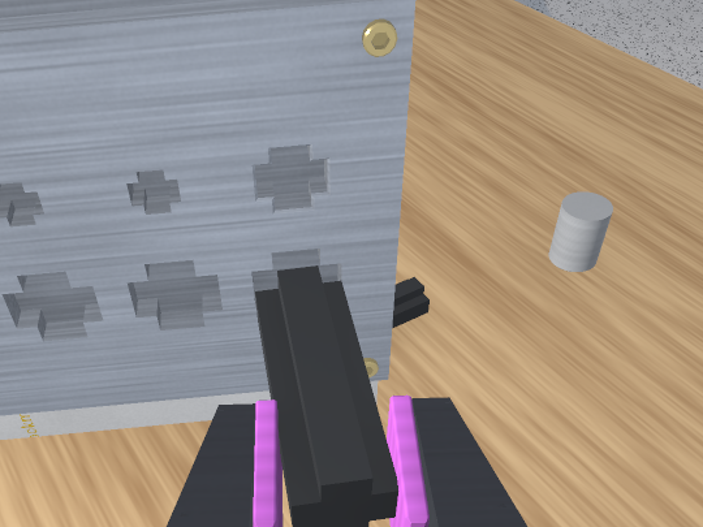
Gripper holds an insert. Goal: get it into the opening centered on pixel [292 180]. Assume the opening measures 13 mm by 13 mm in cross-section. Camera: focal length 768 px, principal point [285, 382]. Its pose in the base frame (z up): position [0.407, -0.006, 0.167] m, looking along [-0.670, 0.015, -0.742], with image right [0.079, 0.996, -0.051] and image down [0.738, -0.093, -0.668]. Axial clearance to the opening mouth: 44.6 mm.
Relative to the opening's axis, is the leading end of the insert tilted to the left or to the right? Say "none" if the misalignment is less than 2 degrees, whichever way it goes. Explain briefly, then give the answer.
Leading end at [298, 300]
30 mm back along its center line: [341, 489]
If it were straight, that would be at [324, 487]
The difference has a component of 16.2 px to the right
At about 9.33 px/mm, that's 16.2 / 9.33 = 1.7 mm
Its tail end leans asin(1.7 / 30) = 3° that way, so its leading end points to the left
So: left

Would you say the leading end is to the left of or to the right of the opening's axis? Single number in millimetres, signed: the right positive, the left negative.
-1.6

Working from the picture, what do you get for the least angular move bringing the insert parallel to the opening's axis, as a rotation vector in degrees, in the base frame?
[0, -1, -3]

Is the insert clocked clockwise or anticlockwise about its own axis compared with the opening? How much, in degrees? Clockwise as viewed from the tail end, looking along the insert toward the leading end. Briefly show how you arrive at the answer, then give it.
Across its leading end, its midline runs from [256, 306] to [341, 295]
Matched to the opening, that would run from [256, 306] to [341, 295]
So it's rolled about 0°
So: 0 degrees

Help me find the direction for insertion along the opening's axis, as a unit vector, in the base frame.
[-1.00, 0.00, 0.00]

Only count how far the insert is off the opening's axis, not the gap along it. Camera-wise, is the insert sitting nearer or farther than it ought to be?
nearer

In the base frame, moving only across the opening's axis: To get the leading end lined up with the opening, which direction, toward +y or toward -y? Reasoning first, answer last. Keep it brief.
Move to the right ≈ 1.6 mm, along [0.00, 1.00, 0.07]
Move further from the camera ≈ 10.9 mm, along [0.00, 0.07, -1.00]
y: 1.6 × 1.0 + 10.9 × 0.07 = 2.4 mm
So: +y
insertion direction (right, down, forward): [-0.08, -0.74, 0.67]
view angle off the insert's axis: 44 degrees
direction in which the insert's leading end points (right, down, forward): [-0.14, -0.75, 0.65]
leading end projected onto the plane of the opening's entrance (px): [275, 127]
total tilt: 4 degrees
